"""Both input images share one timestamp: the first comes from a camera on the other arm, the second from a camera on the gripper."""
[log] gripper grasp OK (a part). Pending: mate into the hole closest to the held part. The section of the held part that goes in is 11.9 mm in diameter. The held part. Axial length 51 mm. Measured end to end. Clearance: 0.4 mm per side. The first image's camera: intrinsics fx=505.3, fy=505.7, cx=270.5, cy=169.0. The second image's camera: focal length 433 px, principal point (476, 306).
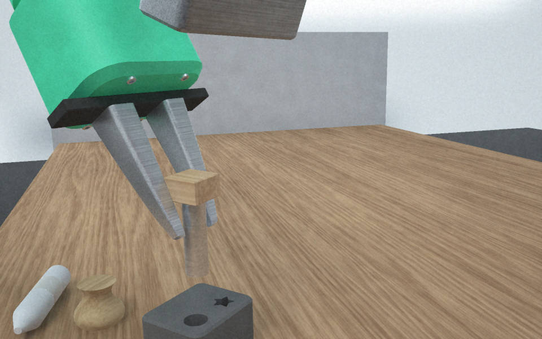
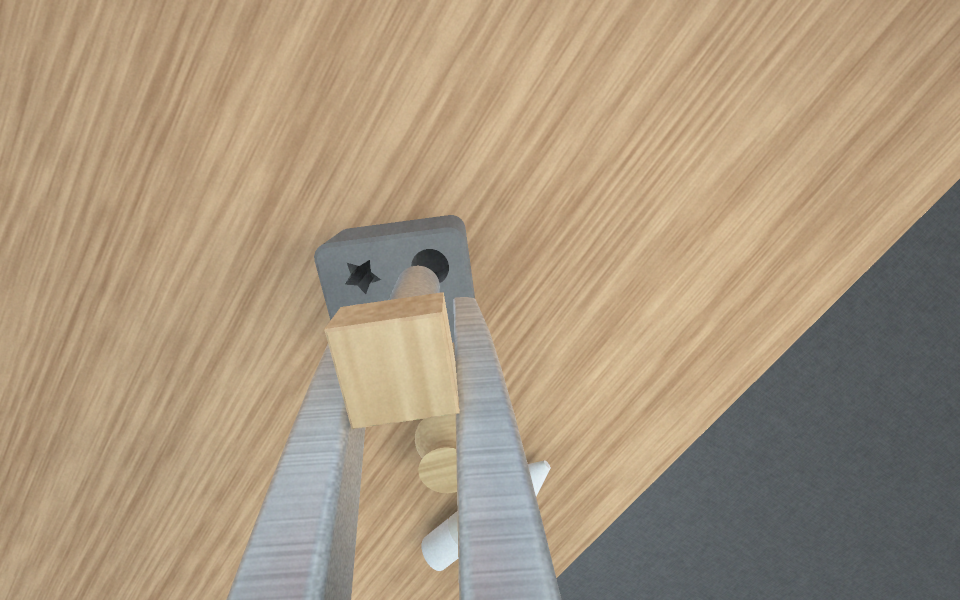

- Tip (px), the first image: (197, 272)
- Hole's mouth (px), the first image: (195, 319)
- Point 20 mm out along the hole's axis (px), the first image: (193, 284)
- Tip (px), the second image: (418, 286)
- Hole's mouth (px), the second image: (430, 267)
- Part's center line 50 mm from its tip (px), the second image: (395, 371)
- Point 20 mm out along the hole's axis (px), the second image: (424, 285)
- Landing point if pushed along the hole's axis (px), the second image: (426, 262)
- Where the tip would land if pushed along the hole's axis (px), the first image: (199, 320)
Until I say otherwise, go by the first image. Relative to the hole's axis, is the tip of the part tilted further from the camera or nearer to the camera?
Further
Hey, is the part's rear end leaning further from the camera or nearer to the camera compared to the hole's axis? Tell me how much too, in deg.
Nearer, 2 degrees
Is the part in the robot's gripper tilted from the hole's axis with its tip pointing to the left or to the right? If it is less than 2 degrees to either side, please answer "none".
none
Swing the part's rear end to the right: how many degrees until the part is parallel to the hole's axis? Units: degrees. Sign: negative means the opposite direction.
0
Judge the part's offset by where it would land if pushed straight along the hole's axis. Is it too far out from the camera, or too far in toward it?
Too far in toward the camera, 0.7 mm.
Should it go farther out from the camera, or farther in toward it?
Farther out from the camera, 0.7 mm.
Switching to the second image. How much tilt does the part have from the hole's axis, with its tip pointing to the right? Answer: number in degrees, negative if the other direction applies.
-1
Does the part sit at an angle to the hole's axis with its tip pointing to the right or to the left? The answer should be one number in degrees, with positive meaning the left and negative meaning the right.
+1
